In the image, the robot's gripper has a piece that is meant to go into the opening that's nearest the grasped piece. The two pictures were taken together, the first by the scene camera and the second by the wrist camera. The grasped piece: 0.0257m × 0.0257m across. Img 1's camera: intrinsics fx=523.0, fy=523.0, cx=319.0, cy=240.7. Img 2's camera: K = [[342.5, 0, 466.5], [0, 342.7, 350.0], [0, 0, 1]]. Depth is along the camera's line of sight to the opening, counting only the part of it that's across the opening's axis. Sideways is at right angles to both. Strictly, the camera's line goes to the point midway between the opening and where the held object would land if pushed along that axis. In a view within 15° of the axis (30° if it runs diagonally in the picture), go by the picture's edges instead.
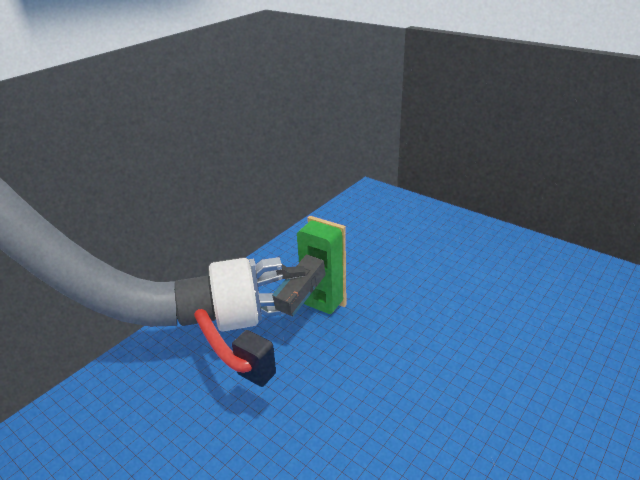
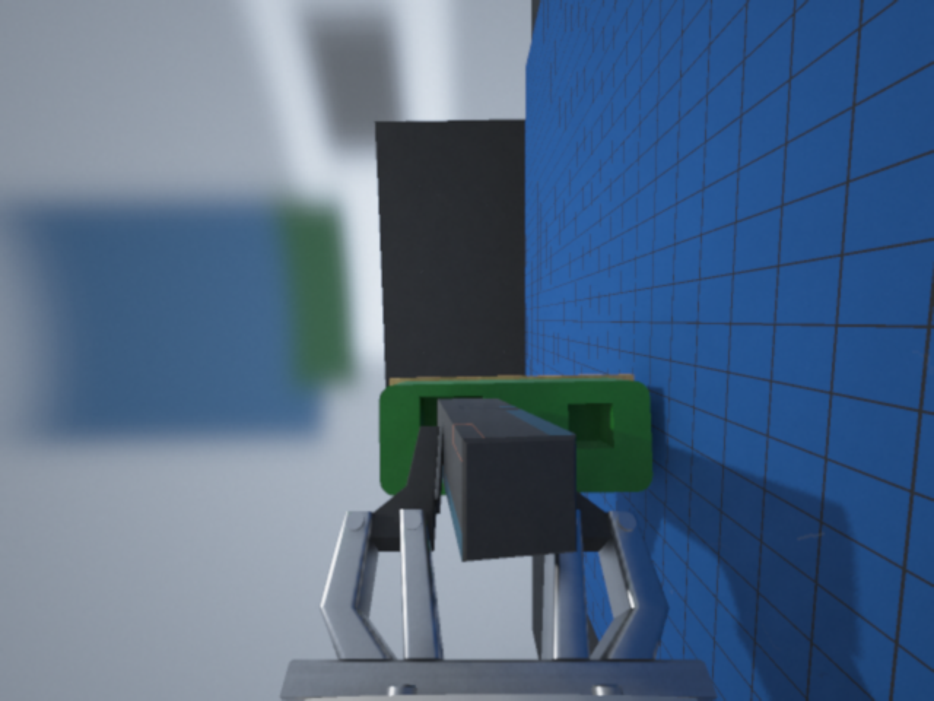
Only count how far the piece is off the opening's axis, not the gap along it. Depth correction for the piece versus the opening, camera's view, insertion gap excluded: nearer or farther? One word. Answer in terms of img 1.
nearer
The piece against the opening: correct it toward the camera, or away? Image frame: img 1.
toward the camera
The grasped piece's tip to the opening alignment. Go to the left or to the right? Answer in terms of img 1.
left
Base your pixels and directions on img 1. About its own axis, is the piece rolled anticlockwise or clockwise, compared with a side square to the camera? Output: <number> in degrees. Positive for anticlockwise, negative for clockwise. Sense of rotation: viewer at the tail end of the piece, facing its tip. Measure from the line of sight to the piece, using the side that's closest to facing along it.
32
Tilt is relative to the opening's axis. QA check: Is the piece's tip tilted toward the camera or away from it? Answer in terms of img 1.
The tip is tilted 7° toward the camera.
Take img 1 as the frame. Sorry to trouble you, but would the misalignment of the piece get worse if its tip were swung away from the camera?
No
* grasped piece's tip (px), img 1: [316, 264]
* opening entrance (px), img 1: [317, 257]
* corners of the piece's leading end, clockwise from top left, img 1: [307, 254], [323, 260], [325, 273], [309, 267]
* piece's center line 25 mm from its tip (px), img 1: [305, 277]
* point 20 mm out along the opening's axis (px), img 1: [308, 266]
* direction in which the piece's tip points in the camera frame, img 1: [0.52, -0.62, 0.59]
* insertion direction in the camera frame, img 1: [0.52, -0.50, 0.69]
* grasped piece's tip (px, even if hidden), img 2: [467, 428]
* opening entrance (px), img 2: [451, 428]
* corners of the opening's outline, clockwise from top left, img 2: [419, 396], [483, 395], [484, 460], [420, 461]
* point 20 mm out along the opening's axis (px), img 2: [449, 438]
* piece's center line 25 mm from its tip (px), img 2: [477, 441]
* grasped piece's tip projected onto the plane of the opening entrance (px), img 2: [467, 426]
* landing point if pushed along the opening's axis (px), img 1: [318, 262]
